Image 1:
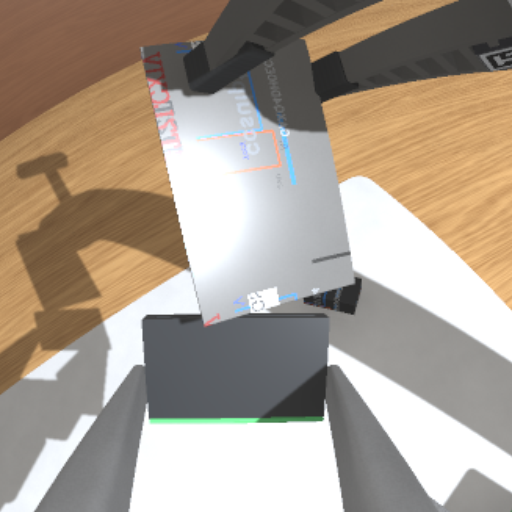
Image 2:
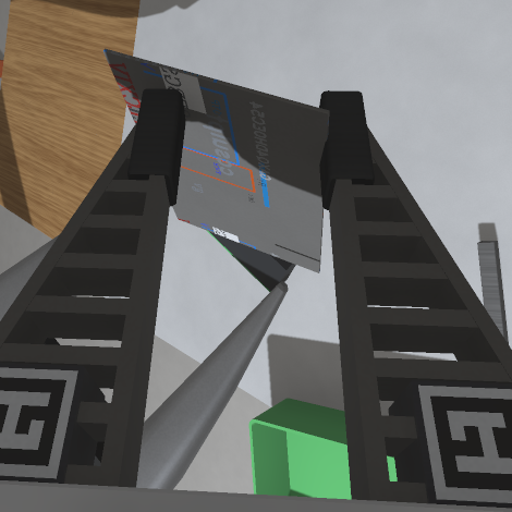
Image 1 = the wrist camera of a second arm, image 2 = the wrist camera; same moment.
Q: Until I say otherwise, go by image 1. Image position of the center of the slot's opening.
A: [235, 315]
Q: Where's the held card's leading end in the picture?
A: [285, 302]
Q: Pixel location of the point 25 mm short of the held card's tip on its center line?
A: [270, 224]
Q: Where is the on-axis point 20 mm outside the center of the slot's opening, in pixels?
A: [235, 255]
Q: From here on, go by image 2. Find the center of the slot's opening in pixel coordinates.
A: [232, 203]
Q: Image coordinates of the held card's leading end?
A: [245, 244]
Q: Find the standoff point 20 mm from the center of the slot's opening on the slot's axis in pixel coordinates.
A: [236, 180]
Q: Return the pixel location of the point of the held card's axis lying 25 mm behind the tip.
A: [238, 210]
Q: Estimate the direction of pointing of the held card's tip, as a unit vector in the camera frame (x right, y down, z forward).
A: [0.14, 0.51, 0.85]
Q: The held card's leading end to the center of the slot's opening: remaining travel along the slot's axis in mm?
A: 6 mm
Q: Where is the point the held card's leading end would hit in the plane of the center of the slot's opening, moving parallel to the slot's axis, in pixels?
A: [244, 249]
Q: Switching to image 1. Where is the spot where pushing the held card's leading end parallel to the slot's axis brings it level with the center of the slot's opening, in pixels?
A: [285, 320]
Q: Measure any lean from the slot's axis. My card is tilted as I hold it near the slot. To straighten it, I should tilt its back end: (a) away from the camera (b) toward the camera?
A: a
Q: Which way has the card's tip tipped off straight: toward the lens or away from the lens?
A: Away from the lens, by 4°.
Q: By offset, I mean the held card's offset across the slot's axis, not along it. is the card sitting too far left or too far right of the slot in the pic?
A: too far right
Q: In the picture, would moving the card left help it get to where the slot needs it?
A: Yes
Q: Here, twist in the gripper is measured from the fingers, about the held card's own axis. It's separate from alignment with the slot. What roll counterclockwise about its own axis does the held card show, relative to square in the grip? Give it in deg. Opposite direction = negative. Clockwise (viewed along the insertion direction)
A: -23
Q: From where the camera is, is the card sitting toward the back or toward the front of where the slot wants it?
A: front
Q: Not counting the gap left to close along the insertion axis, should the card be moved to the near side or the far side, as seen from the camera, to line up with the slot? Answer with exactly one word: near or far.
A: far
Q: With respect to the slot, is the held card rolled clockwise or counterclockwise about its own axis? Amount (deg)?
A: 20 deg counterclockwise
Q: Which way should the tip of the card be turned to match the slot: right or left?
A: Left
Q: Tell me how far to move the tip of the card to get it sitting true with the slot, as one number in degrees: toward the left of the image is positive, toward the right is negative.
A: 11°
